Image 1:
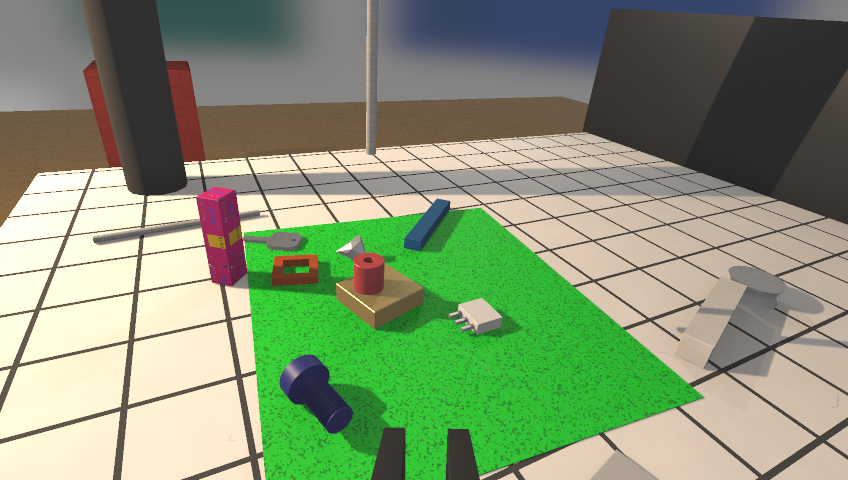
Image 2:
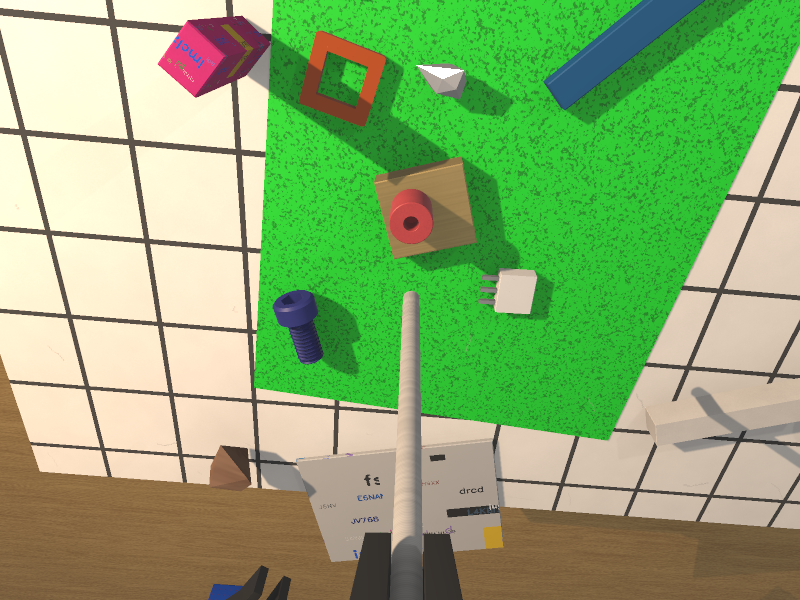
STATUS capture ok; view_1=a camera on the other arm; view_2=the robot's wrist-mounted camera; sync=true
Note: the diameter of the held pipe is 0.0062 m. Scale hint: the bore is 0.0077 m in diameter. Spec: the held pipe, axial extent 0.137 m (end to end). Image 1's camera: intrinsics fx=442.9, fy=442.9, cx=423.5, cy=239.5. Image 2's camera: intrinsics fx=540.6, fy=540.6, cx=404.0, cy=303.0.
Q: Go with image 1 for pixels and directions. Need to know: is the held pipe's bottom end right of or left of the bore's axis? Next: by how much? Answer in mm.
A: right, 0.5 mm
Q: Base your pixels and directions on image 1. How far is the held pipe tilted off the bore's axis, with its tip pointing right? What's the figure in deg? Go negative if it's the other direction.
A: 0
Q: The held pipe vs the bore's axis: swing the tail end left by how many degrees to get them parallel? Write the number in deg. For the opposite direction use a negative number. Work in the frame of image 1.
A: 0
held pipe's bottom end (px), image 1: (370,153)
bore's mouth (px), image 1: (368,260)
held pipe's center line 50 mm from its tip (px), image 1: (371,68)
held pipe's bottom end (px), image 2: (411,298)
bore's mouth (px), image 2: (411,223)
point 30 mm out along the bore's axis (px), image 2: (410,248)
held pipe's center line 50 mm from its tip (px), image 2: (409,380)
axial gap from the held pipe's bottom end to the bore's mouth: 77.2 mm
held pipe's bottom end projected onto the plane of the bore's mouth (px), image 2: (412,223)
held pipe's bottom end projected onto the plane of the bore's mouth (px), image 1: (369,259)
